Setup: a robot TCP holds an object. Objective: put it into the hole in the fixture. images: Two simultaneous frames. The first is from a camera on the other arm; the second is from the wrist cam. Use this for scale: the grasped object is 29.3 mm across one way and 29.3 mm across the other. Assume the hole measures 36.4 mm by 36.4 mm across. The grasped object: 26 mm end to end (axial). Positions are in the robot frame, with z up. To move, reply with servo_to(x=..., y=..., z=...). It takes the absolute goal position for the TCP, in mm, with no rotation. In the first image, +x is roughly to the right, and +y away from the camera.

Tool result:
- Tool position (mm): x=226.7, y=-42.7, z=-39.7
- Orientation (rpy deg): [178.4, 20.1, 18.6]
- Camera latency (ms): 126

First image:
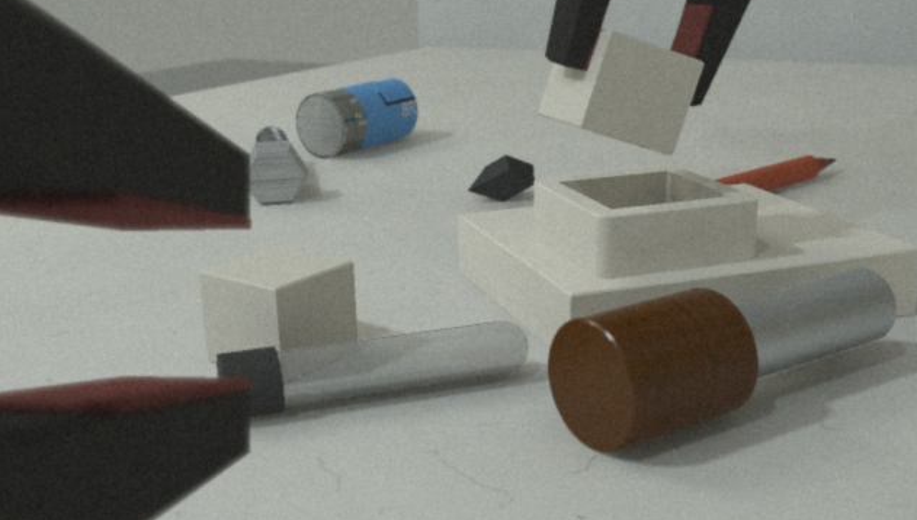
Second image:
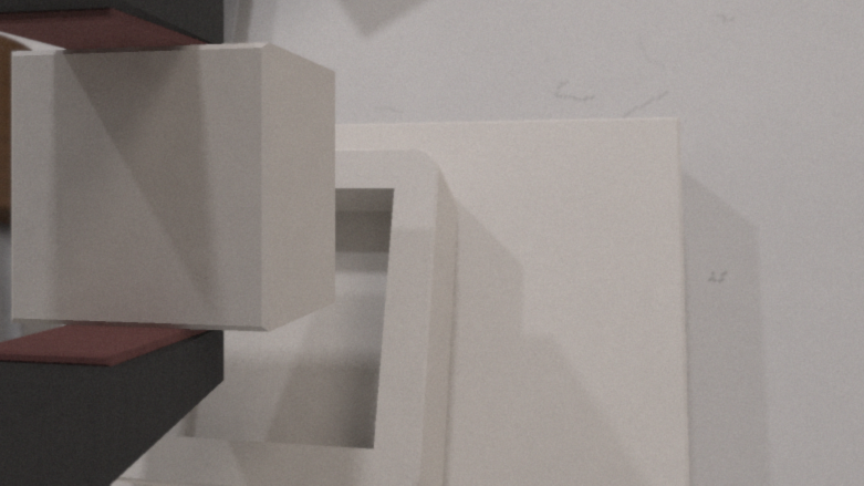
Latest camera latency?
126 ms
